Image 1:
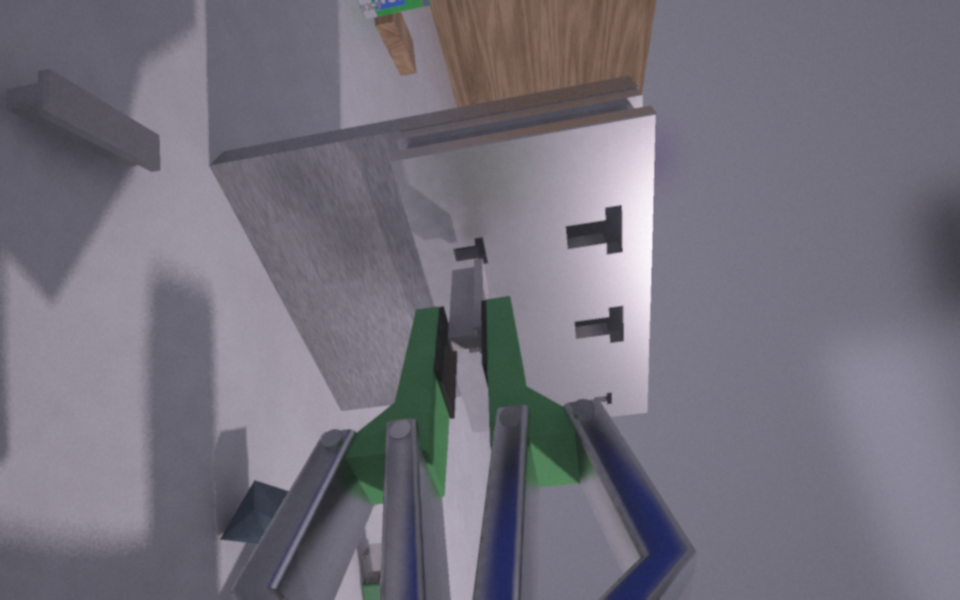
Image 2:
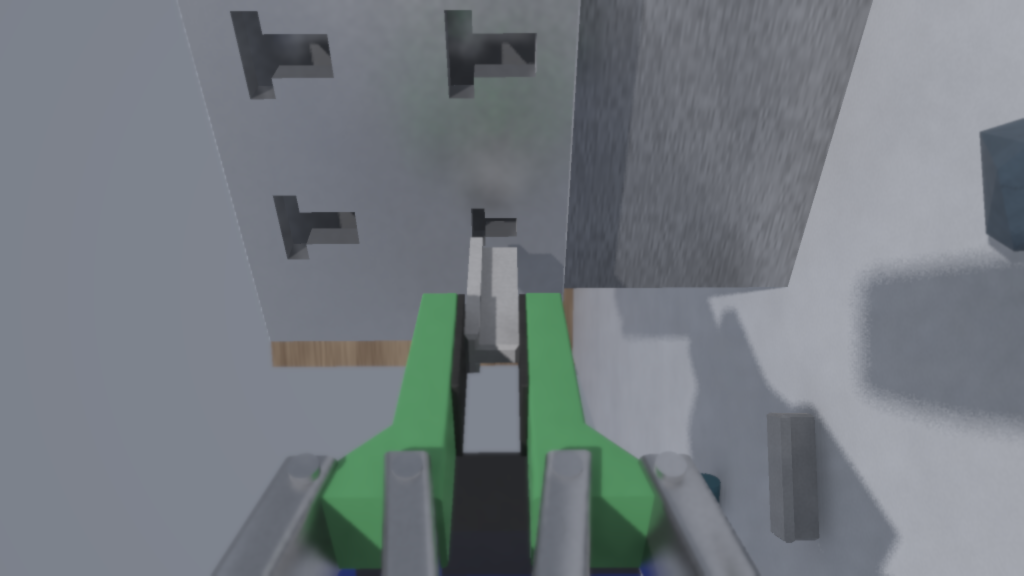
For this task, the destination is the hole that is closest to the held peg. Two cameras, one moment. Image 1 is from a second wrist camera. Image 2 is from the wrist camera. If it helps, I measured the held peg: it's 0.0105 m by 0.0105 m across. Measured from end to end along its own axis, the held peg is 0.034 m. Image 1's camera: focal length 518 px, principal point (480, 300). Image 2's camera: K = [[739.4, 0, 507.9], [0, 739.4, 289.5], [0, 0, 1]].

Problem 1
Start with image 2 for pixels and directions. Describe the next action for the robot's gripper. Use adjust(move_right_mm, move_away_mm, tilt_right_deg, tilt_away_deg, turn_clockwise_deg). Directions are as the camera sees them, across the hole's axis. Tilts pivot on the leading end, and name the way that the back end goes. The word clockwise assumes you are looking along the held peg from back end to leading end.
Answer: adjust(0.0, 0.2, 0, 0, 0)
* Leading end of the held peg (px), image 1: (469, 272)
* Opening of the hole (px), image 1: (469, 252)
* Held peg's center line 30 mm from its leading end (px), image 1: (468, 334)
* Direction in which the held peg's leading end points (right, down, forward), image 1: [0.00, -0.62, 0.78]
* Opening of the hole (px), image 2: (494, 227)
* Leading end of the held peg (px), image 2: (493, 254)
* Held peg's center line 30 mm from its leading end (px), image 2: (492, 342)
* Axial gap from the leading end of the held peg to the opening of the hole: 11.5 mm
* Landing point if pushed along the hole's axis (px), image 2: (494, 226)
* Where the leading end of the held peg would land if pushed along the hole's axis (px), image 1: (470, 253)
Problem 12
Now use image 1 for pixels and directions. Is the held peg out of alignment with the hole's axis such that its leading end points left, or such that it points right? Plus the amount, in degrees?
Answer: 0°
